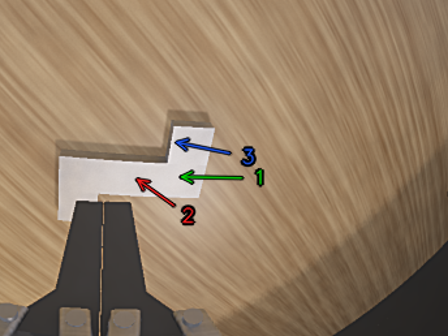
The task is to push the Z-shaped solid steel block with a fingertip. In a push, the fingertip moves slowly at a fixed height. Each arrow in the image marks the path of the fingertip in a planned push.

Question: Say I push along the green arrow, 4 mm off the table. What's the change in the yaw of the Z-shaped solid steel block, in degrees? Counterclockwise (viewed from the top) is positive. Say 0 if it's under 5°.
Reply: 0
